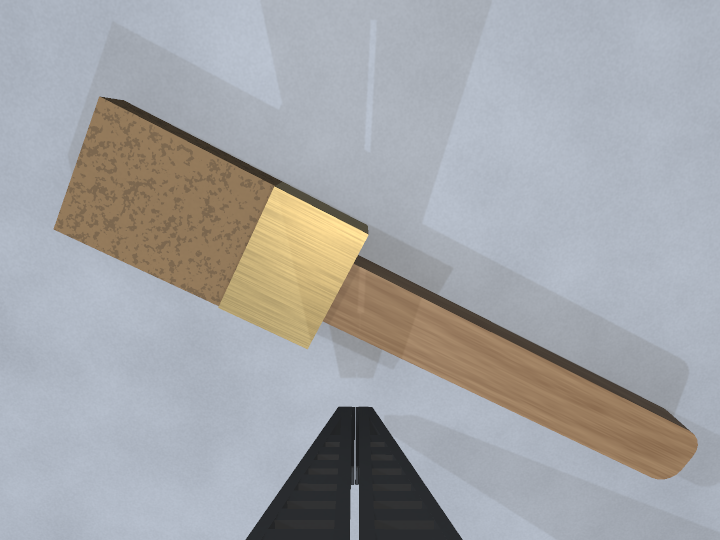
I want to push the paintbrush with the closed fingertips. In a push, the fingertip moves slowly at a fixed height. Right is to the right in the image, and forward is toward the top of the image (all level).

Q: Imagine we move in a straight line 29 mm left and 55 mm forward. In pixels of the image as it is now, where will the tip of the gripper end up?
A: (245, 231)

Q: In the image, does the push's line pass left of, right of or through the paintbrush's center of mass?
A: Left of it

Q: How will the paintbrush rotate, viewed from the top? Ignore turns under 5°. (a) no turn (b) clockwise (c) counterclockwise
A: b
